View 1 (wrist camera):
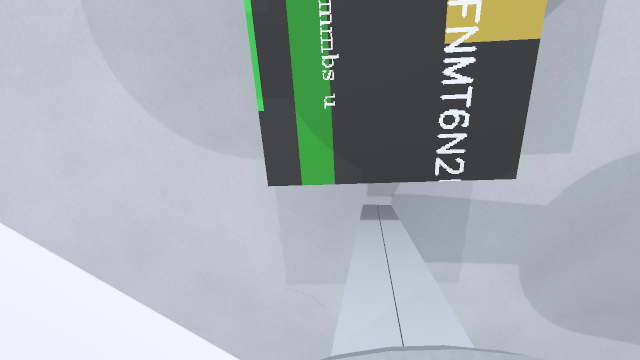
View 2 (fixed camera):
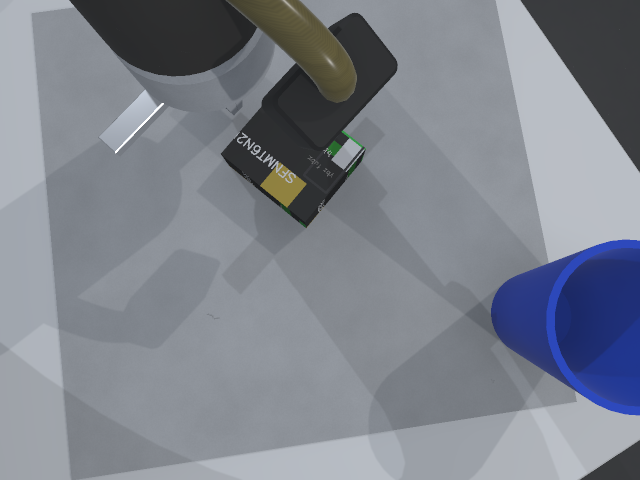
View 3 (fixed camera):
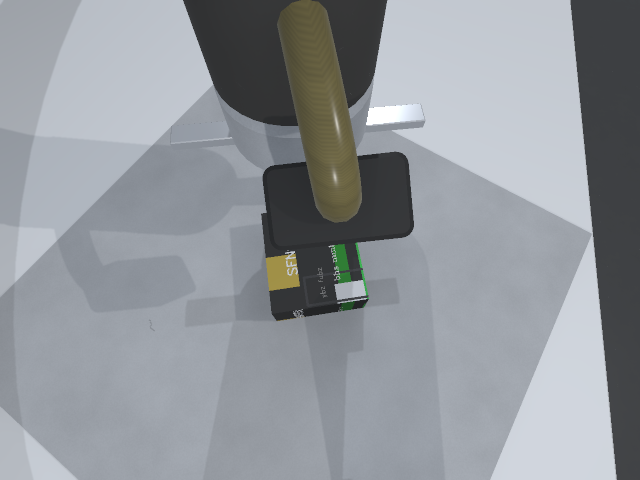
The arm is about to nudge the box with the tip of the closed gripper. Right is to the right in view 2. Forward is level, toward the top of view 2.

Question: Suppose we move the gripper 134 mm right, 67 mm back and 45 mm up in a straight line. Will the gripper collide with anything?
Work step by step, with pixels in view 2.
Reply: Path of the gripper's tip: (231, 105) to (478, 197)
Height above the table: 9 mm to 53 mm
After 15 mm, a finger hits the box at (263, 104).
Answer: Yes.
